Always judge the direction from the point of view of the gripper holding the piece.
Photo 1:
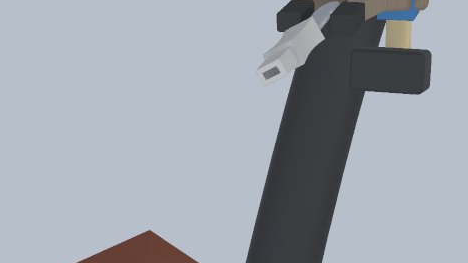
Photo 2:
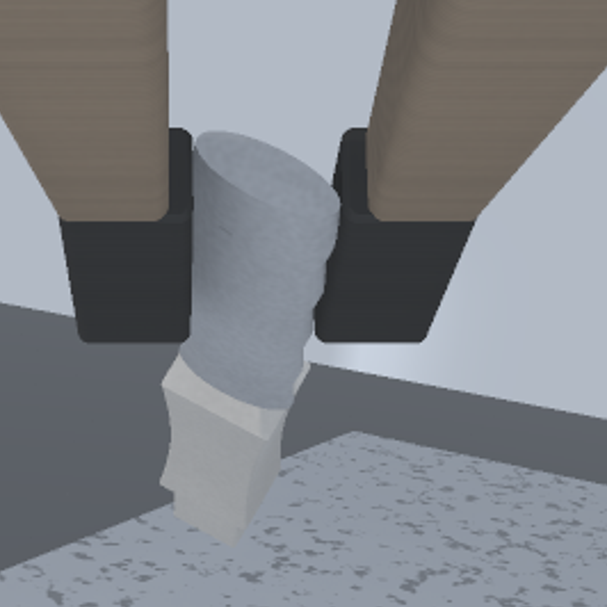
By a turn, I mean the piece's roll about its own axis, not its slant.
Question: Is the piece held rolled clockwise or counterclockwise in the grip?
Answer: Clockwise
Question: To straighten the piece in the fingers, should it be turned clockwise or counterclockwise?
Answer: Counterclockwise
